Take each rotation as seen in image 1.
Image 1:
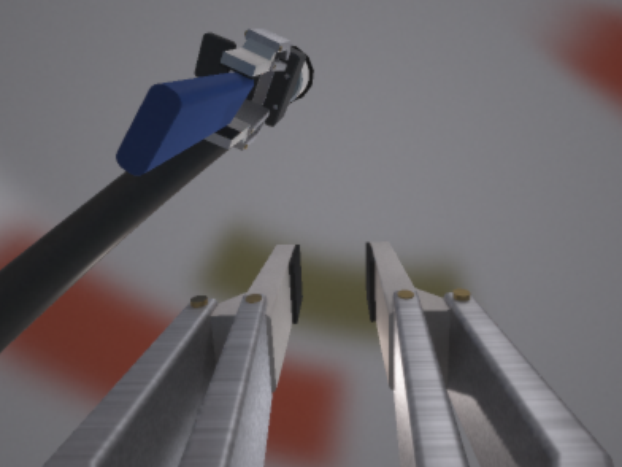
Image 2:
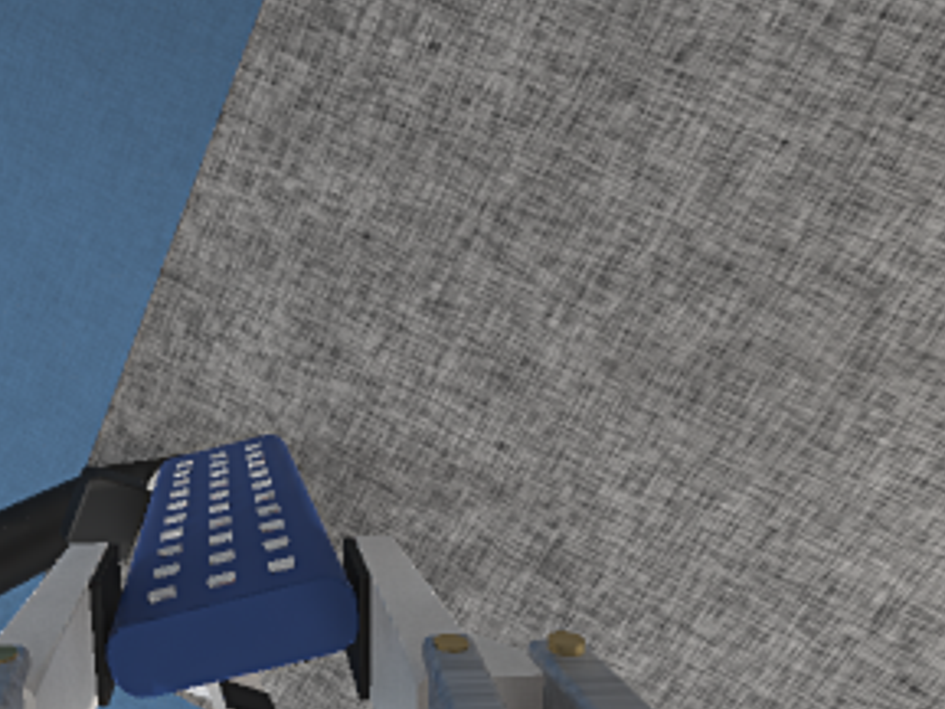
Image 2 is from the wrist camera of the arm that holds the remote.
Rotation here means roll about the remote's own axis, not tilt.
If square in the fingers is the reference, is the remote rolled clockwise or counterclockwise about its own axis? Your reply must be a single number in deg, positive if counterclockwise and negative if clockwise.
-12.2
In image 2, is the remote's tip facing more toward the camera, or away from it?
away
